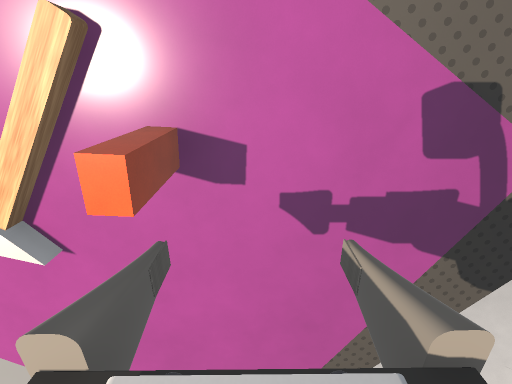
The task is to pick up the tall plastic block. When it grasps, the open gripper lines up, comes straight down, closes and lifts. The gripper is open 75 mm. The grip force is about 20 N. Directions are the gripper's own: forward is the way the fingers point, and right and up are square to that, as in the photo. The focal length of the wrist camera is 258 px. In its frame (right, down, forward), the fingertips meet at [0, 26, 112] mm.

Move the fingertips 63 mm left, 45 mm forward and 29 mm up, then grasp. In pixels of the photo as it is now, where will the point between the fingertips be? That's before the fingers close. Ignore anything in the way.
[141, 161]

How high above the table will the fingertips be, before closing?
52 mm

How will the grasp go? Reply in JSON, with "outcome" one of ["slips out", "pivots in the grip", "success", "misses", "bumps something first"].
{"outcome": "success"}

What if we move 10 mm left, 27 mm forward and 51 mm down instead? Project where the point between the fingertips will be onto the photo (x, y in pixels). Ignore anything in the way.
[239, 296]

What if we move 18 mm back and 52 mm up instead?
[254, 142]
